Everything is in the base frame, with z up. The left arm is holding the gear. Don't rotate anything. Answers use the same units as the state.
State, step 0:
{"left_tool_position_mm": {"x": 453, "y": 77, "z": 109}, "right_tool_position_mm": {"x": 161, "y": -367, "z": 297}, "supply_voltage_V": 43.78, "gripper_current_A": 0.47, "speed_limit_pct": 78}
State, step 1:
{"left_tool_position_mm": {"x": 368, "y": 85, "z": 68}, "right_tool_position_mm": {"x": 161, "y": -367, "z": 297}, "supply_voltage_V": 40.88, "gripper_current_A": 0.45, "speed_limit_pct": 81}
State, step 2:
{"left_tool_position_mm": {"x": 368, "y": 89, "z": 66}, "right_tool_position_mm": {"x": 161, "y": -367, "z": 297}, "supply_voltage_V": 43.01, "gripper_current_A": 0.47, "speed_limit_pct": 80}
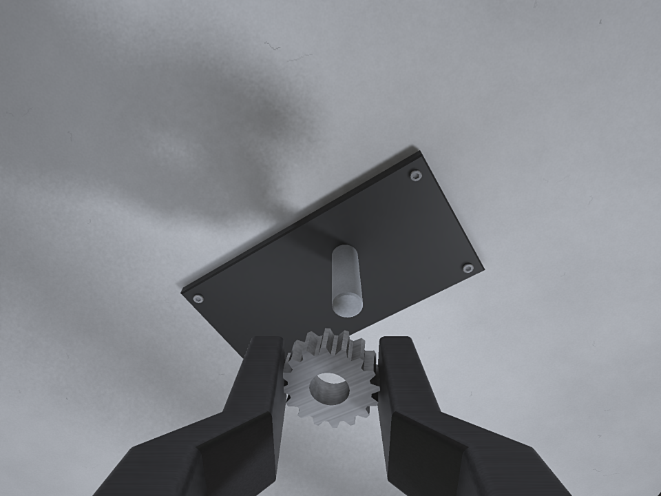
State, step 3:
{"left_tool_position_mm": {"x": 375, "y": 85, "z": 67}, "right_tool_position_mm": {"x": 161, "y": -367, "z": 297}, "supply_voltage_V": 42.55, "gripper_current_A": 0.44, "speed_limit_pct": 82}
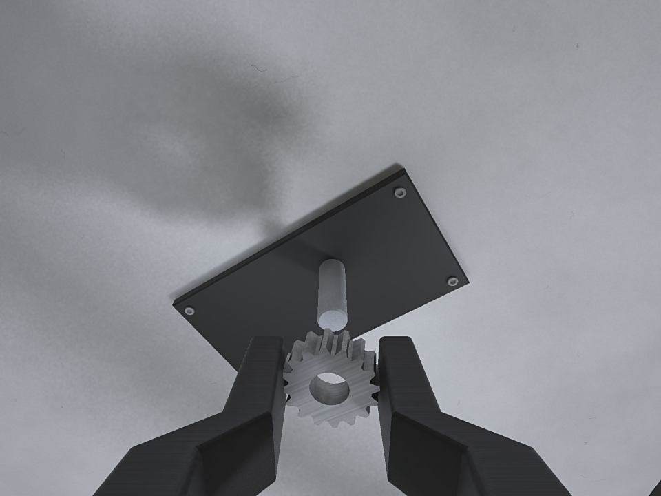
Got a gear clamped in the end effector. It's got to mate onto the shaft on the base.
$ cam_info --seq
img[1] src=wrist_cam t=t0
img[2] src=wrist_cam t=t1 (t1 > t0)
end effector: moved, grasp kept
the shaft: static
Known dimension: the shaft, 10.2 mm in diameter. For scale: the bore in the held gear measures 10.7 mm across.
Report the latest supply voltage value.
42.55 V
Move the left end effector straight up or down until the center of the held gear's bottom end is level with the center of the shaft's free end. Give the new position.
{"x": 375, "y": 85, "z": 40}
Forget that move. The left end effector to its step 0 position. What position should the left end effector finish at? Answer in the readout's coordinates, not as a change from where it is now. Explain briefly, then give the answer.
Now at {"x": 375, "y": 85, "z": 67}
Move by {"x": 78, "y": -8, "z": 42}
x: 375 + 78 = 453
y: 85 - 8 = 77
z: 67 + 42 = 109
So: {"x": 453, "y": 77, "z": 109}
